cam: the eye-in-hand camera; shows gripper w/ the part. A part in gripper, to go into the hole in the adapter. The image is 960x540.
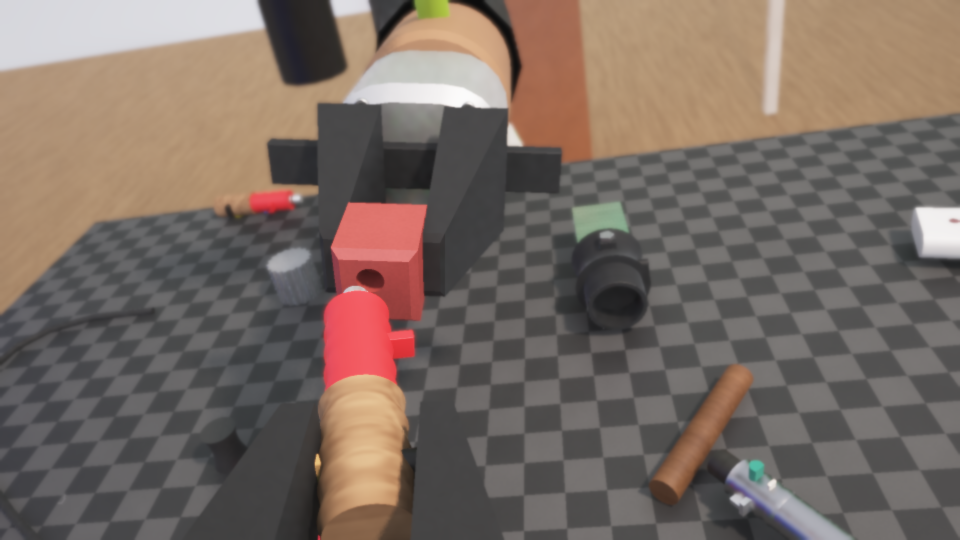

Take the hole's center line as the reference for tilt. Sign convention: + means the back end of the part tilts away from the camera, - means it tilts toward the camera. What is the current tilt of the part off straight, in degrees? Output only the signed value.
-5
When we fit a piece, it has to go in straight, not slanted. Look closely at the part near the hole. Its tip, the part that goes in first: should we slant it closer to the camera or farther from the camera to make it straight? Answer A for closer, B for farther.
A
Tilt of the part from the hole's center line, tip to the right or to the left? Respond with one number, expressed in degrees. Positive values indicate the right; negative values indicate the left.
-12
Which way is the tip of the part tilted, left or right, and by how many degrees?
Left, 12 degrees
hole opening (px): (370, 280)
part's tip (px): (355, 295)
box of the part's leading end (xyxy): [342, 285, 368, 306]
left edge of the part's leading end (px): (342, 293)
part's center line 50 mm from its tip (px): (366, 474)
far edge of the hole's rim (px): (366, 291)
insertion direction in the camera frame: [0.03, -0.56, 0.83]
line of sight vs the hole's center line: 37°
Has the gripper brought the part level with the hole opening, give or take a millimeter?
no
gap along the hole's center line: 6.8 mm
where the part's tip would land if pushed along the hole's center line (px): (360, 278)
